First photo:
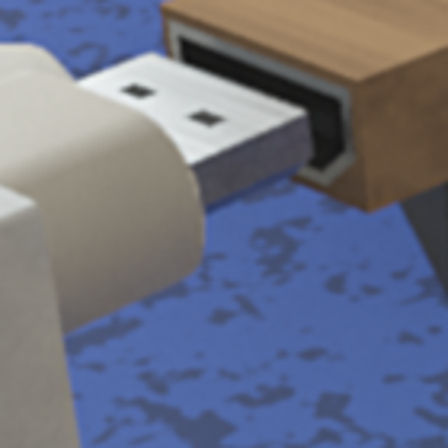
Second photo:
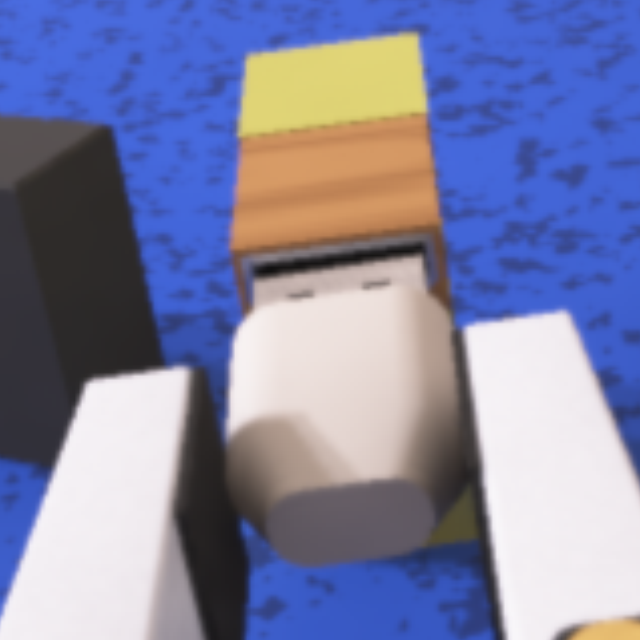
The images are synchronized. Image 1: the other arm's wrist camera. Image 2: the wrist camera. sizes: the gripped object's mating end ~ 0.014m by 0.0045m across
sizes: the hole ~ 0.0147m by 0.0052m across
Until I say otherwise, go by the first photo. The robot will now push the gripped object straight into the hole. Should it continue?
Yes. It's lined up and straight, so guide it straight in.
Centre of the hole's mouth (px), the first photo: (262, 107)
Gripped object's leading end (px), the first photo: (235, 116)
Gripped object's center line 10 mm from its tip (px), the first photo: (96, 176)
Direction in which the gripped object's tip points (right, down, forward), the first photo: [0.66, -0.46, 0.59]
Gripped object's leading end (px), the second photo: (342, 290)
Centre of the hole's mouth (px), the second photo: (342, 280)
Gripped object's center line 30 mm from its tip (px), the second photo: (349, 499)
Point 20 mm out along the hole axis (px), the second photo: (344, 400)
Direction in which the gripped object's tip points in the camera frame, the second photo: [-0.07, -0.50, 0.86]
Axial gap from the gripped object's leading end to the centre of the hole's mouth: 2.0 mm
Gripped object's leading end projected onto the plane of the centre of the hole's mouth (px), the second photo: (342, 279)
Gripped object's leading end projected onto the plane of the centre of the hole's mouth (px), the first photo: (262, 106)
